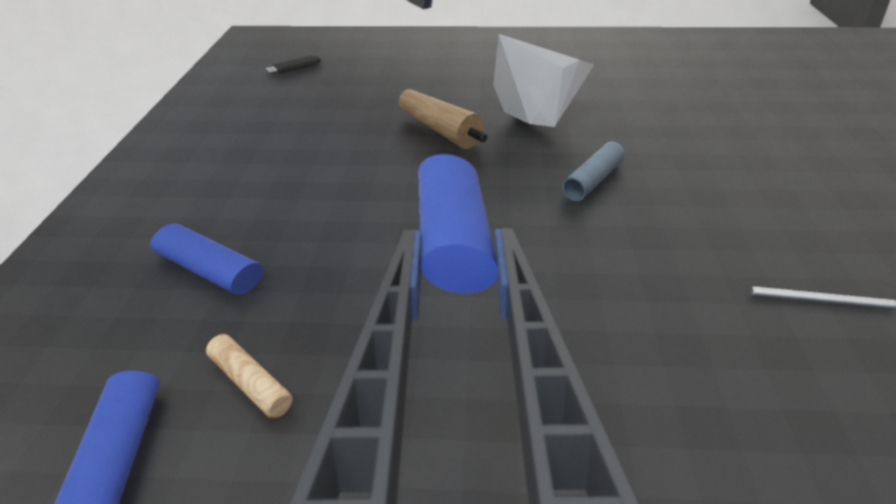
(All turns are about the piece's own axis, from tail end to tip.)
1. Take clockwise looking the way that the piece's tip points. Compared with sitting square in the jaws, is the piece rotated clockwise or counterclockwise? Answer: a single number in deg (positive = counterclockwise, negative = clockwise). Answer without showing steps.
-16

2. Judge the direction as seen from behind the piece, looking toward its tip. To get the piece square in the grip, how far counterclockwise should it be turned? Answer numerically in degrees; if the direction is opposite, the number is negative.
16
